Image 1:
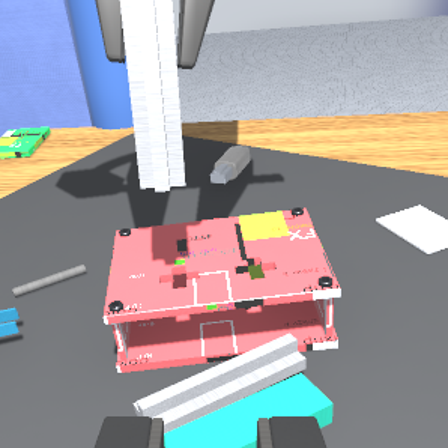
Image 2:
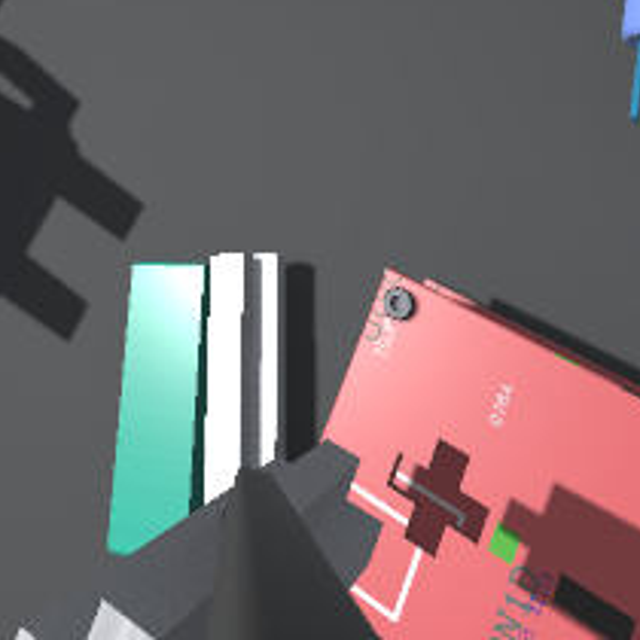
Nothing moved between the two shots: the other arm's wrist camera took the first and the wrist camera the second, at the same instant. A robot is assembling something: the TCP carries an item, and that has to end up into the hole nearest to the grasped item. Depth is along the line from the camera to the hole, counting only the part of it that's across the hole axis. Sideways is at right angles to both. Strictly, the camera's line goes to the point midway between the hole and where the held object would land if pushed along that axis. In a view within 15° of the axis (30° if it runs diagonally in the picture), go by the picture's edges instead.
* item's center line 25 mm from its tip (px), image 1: (157, 121)
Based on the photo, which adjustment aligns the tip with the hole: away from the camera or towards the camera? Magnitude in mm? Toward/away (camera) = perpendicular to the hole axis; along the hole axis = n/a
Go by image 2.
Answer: 3.4 mm towards
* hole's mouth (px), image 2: (436, 496)
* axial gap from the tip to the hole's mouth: 47.8 mm
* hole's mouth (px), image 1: (179, 277)
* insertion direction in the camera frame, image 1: [0.10, 0.78, 0.62]
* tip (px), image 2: (322, 507)
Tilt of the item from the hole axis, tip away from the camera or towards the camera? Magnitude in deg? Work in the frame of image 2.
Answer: 3° away
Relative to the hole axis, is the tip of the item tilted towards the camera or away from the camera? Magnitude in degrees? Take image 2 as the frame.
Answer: 3° away
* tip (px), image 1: (163, 185)
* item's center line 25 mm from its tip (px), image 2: (270, 556)
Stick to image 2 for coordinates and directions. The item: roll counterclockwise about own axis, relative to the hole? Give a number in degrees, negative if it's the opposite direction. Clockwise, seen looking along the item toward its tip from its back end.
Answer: 0
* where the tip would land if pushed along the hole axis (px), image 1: (178, 283)
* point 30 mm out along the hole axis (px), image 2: (387, 515)
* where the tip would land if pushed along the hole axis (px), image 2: (413, 479)
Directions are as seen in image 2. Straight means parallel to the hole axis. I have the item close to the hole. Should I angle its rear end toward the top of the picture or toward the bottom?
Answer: Top
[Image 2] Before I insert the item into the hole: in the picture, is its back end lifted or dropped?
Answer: Dropped
